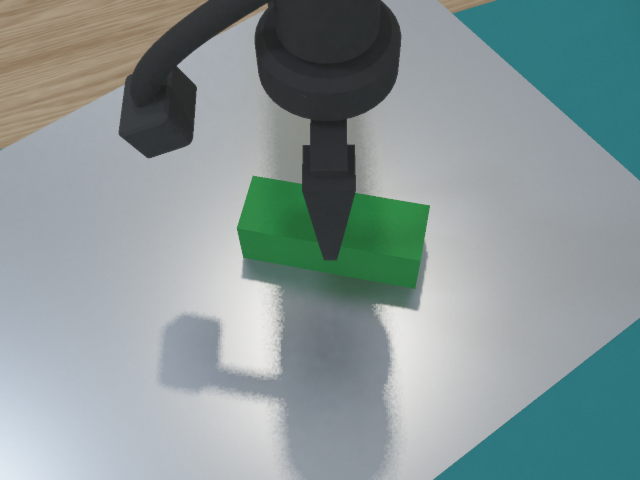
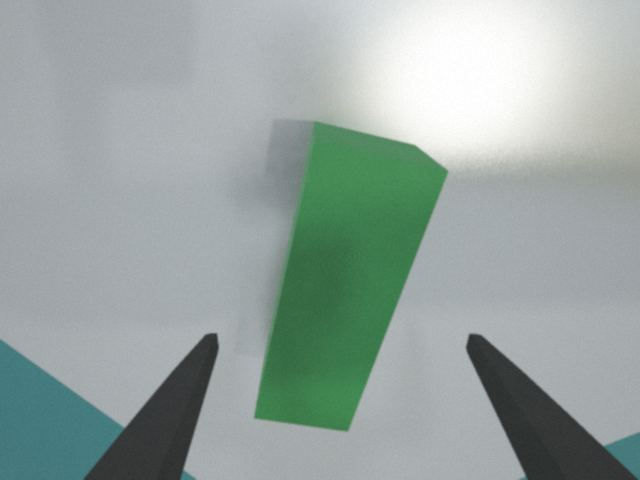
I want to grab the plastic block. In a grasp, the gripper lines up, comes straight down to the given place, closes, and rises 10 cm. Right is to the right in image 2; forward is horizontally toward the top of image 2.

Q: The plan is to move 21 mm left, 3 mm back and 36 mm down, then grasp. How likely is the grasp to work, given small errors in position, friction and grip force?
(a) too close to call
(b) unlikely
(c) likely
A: a

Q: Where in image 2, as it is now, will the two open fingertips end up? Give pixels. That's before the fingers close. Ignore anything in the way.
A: (188, 284) and (381, 285)

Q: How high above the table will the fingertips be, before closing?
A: 18 mm
